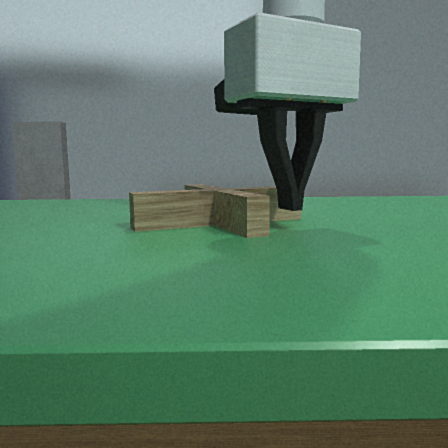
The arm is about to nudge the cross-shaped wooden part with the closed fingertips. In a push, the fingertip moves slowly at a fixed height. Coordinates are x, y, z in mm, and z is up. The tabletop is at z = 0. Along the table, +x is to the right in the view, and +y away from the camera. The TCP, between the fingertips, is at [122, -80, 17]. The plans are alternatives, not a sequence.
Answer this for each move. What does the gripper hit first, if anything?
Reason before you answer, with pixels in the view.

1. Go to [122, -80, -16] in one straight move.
Path of the gripper's tip: [290, 209] to [289, 248]
Height above the table: 17 mm to -16 mm
After 19 mm, a finger hits the table at [282, 228].
Answer: The table

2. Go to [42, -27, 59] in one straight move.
Path of the gripper's tip: [290, 209] to [197, 159]
Height above the table: 17 mm to 59 mm
Nothing is in the way.
Answer: Nothing

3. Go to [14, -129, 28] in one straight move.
Path of the gripper's tip: [290, 209] to [150, 204]
Height above the table: 17 mm to 28 mm
After 21 mm, a finger hits the cross-shaped wooden part at [254, 193].
Answer: The cross-shaped wooden part

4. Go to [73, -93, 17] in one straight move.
Path of the gripper's tip: [290, 209] to [231, 211]
Height above the table: 17 mm to 17 mm
After 21 mm, a finger hits the cross-shaped wooden part at [251, 193].
Answer: The cross-shaped wooden part
